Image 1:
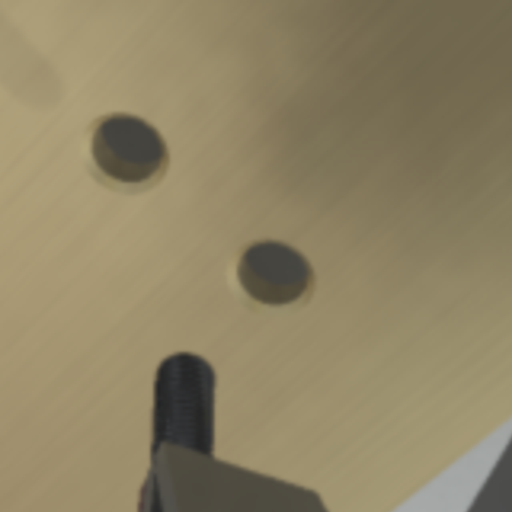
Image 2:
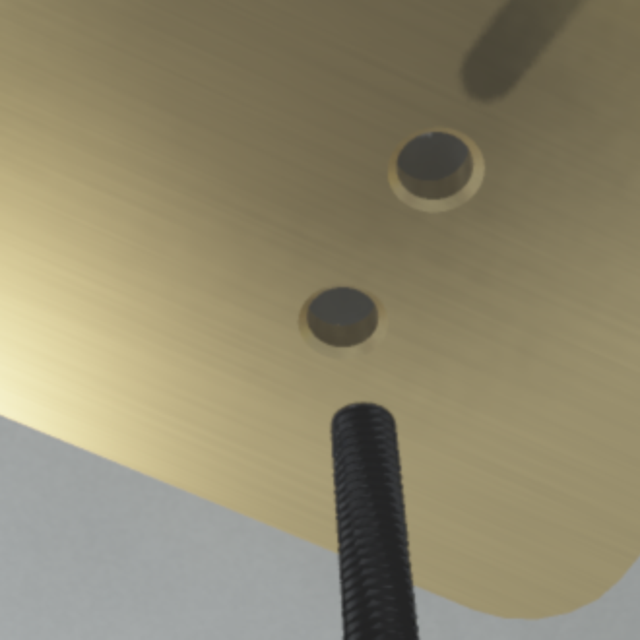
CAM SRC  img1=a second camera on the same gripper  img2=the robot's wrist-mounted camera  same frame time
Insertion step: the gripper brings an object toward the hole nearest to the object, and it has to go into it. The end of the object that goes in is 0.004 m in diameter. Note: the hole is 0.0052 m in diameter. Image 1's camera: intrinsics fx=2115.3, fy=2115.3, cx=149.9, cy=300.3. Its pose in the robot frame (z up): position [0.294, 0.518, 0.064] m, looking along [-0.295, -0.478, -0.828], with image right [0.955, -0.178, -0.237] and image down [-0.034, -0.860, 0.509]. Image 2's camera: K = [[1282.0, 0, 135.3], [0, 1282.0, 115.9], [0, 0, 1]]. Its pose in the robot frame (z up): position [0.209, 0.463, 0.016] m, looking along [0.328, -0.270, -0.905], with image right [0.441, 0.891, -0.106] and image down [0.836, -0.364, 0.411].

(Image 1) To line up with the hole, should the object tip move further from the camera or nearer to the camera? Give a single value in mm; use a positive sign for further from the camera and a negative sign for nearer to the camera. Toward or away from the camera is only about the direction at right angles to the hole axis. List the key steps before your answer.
Image 1: tip at (185, 375), hole at (270, 278)
Image 2: tip at (362, 422), hole at (342, 322)
Let g be the gap along the axis, d the offset away from image 1's camera, and s the offset to the right in image 1
s ≈ -3.0 mm
In image 1 it looks 7.8 mm out along the axis: 0.53 g + 0.84 d + 0.02 s = 7.8
In image 2 it looks 6.0 mm out along the axis: 0.55 g - 0.13 d + 0.83 s = 6.0
Solving: g = 15.4 mm, d = -0.3 mm
So: +0.3

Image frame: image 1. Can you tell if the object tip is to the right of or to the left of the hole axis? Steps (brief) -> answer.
Tip at (185, 375), hole at (270, 278)
Gap along the axis ≈ 15.3 mm
Pushed straight in, it lands at (233, 259)
Its miss has a component of 41.8 px to the left
Scale that way ≈ 14.13 px/mm
Offset = 41.8 / 14.13 = 3.0 mm
So: Left

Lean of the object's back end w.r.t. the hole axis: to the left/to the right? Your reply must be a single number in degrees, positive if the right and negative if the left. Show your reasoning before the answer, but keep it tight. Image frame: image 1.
Tip at (185, 375)
10 mm back along its center line: (181, 470)
If it were straight, that would be at (148, 463)
The difference has a component of 33.2 px to the right
At about 16.43 px/mm, that's 33.2 / 16.43 = 2.0 mm
Its back end leans asin(2.0 / 10) = 12° that way, so its tip points to the left
So: +12

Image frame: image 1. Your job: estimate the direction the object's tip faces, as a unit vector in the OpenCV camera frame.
[0.04, -0.55, 0.84]

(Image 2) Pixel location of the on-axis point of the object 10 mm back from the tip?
(374, 566)

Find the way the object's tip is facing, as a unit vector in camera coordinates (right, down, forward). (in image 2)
[0.08, -0.59, 0.80]

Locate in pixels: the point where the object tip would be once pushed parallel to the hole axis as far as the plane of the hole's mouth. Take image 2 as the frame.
(351, 287)
